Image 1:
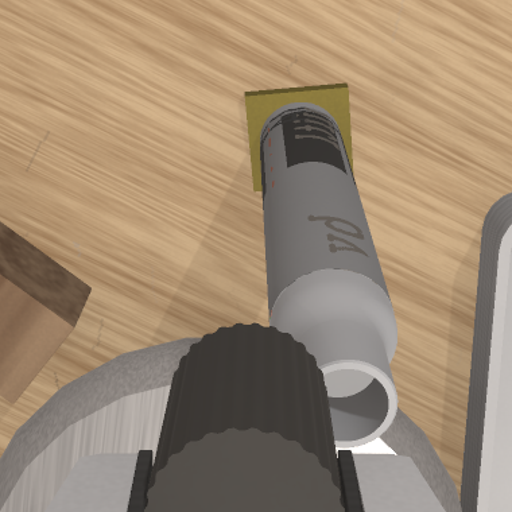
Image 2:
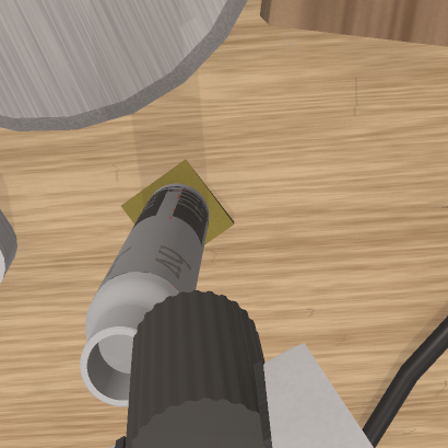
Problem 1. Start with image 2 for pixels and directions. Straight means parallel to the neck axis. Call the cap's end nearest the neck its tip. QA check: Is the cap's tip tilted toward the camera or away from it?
The tip is tilted 6° toward the camera.
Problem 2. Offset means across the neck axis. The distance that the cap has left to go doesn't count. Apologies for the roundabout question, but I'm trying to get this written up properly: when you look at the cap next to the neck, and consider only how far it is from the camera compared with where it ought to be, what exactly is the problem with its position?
It's too close to the camera
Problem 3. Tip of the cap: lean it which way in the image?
Right
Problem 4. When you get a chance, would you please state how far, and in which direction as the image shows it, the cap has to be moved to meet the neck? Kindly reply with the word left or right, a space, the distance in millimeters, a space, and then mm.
left 11 mm
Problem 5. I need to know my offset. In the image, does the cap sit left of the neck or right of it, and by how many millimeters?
Right of it, 11 mm
